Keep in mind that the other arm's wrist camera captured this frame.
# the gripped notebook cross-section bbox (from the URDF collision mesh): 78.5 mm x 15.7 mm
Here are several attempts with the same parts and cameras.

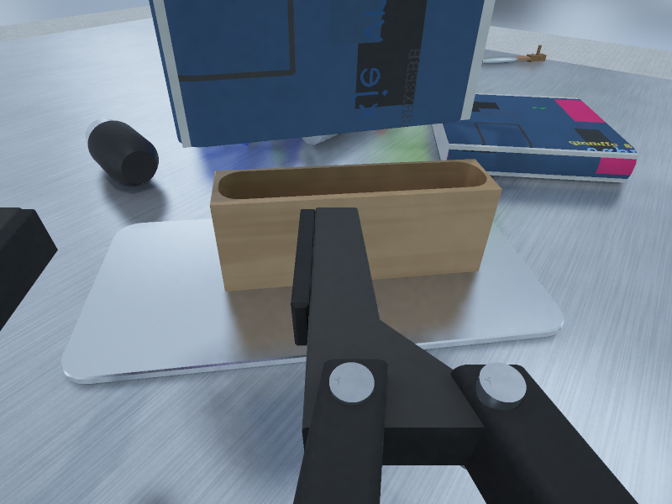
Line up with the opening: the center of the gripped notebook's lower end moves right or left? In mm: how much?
8.1 mm right
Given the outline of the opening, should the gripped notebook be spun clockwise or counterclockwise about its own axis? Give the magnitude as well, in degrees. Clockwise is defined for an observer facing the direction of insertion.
8.9 deg clockwise
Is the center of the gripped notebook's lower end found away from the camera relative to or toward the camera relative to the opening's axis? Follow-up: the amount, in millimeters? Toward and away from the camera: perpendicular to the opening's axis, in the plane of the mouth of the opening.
0.3 mm toward
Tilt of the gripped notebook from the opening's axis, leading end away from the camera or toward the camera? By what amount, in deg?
0.0 deg
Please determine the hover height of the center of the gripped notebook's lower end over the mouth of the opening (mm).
16.8

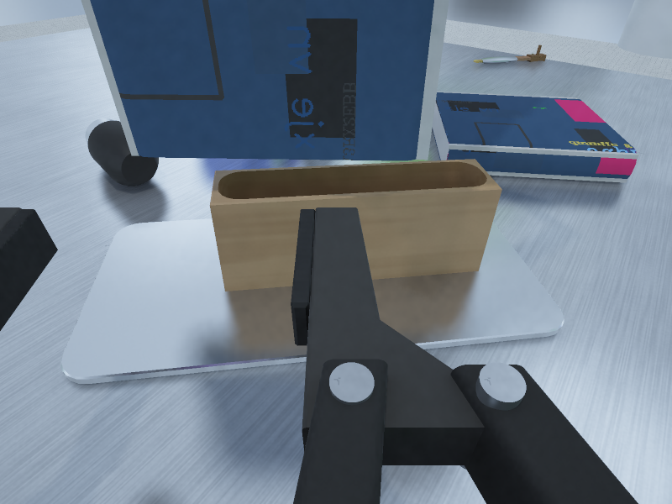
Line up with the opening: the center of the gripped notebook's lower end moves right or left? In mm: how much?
21.6 mm right
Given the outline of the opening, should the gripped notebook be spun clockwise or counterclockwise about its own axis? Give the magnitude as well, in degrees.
11.0 deg counterclockwise
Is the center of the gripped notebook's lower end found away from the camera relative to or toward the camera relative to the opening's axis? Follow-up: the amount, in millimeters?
2.6 mm toward
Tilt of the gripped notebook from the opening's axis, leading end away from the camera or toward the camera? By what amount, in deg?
0.9 deg away
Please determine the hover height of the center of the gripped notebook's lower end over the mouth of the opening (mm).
11.2

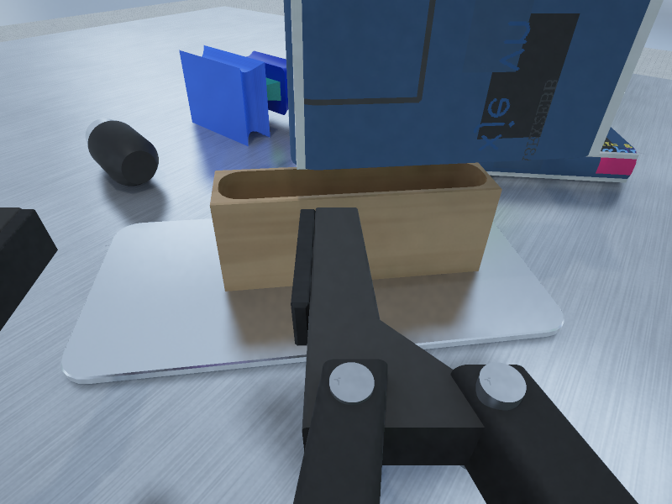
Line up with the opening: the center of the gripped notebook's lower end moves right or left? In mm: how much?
22.8 mm left
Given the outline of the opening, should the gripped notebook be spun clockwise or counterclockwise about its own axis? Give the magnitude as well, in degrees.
0.1 deg clockwise
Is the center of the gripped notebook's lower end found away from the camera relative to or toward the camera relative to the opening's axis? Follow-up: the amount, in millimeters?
6.5 mm toward
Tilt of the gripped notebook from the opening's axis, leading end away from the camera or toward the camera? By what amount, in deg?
0.0 deg
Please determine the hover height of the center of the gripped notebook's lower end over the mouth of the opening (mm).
14.0

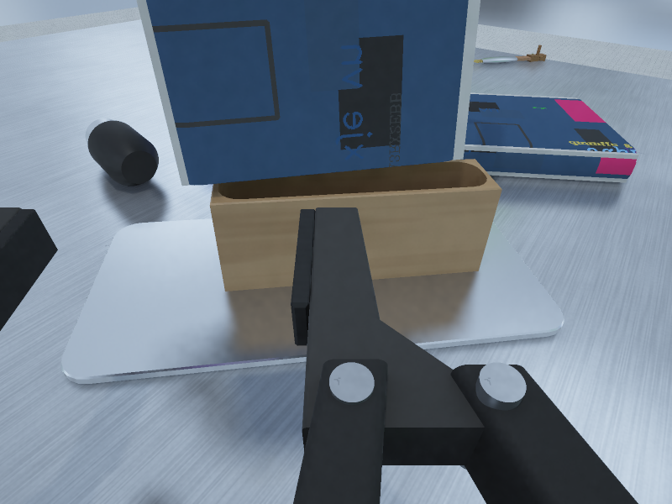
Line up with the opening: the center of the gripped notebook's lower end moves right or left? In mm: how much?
9.9 mm right
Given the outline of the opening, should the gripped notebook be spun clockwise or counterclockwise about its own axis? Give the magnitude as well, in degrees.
0.0 deg
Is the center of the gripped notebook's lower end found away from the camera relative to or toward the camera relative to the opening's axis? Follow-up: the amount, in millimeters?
0.8 mm toward
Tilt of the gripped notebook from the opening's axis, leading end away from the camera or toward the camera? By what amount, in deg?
6.2 deg toward
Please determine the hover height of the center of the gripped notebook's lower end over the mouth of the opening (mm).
4.9

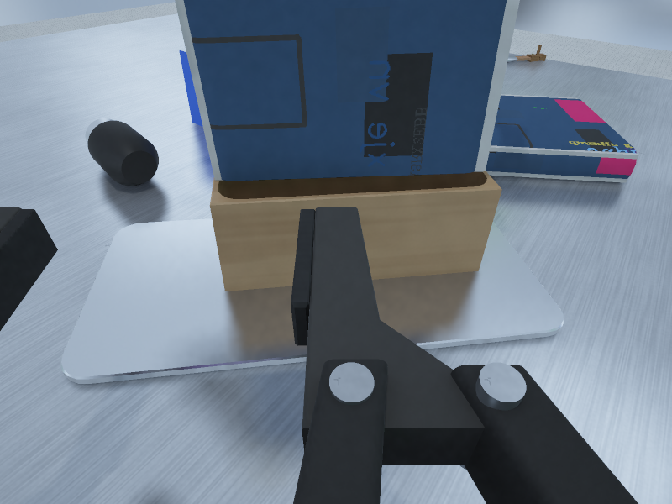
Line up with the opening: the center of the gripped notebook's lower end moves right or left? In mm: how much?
2.8 mm right
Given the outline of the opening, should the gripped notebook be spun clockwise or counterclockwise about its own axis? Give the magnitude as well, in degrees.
7.4 deg counterclockwise
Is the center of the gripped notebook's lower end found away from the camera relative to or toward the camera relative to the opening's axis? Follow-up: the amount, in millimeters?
4.0 mm away
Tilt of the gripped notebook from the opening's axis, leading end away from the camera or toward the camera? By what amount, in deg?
0.6 deg away
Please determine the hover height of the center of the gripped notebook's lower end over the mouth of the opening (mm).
2.4

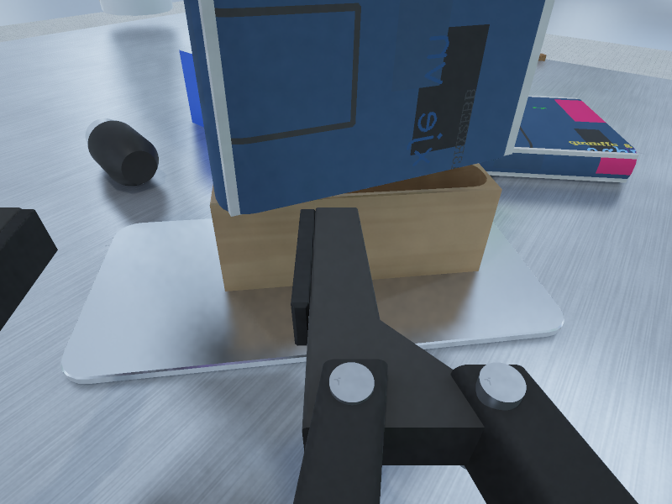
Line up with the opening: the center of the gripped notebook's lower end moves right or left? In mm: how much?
4.8 mm left
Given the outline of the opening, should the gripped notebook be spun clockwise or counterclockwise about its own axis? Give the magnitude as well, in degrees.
18.3 deg clockwise
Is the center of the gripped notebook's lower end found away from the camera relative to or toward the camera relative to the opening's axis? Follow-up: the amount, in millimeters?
16.4 mm toward
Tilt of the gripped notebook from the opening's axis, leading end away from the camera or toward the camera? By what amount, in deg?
1.2 deg toward
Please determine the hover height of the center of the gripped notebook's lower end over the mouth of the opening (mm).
11.5
